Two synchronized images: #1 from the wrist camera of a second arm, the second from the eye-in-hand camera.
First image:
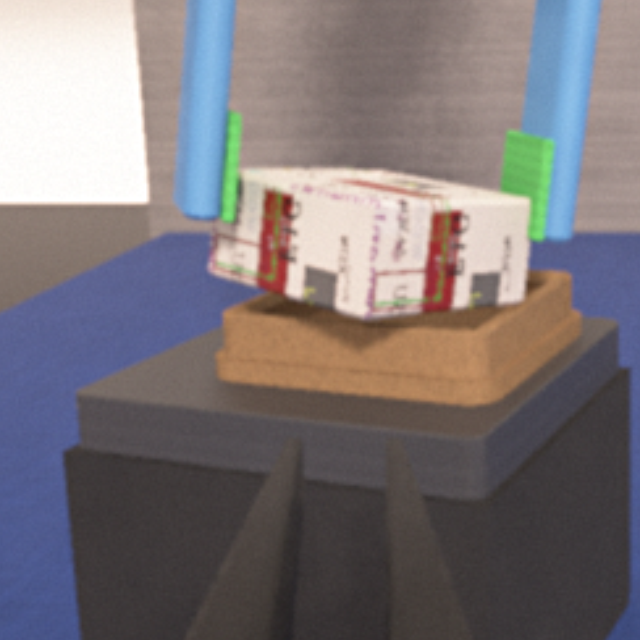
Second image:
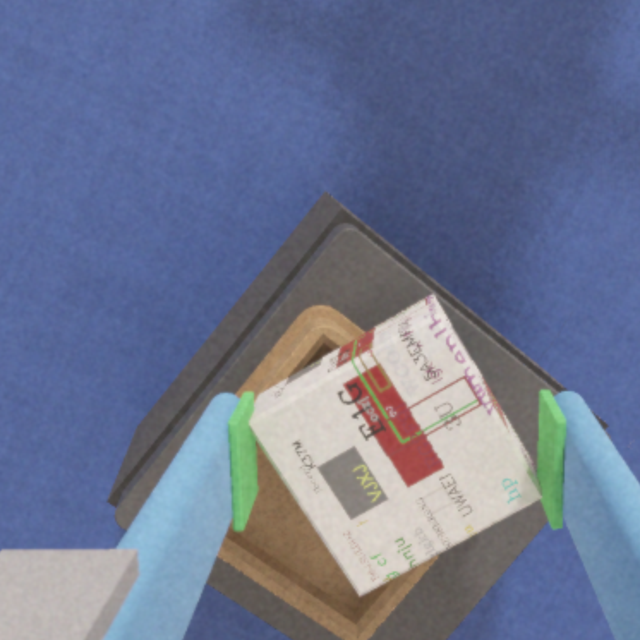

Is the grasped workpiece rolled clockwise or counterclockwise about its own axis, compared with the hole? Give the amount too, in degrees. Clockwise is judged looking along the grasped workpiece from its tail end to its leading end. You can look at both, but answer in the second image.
clockwise, 19.6°
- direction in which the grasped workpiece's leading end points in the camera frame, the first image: [-0.10, 0.98, 0.19]
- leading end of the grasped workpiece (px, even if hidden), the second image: (396, 427)
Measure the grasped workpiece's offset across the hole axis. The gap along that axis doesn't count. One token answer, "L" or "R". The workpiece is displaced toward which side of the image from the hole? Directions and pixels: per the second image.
R
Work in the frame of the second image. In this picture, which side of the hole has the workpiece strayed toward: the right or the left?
It has strayed toward the right.
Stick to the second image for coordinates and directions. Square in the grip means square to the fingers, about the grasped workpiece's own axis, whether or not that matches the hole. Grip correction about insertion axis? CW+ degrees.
+30.3°
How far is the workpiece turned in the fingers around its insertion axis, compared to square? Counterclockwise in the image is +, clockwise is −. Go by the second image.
30.3°
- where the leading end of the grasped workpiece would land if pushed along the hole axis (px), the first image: (366, 314)
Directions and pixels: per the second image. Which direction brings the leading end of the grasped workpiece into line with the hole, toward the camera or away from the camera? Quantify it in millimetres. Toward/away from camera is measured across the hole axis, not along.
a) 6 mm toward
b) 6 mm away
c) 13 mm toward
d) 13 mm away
d
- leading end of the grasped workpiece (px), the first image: (365, 289)
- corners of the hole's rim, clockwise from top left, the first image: (243, 310), (351, 263), (552, 274), (469, 327)
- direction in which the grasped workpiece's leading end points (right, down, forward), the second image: [0.00, -0.23, 0.97]
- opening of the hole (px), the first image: (403, 291)
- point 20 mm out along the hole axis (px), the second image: (348, 528)
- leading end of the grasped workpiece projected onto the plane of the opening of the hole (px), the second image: (393, 420)
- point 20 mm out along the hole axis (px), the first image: (400, 199)
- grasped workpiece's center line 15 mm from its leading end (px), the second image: (396, 450)
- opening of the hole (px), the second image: (340, 492)
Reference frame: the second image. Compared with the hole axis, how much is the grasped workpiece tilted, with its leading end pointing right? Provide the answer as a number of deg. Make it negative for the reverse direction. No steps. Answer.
7.8
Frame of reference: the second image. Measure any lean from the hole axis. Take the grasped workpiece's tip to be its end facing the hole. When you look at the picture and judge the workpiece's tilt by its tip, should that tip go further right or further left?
The tip should go further left.
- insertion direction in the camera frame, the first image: [0.04, 0.97, 0.23]
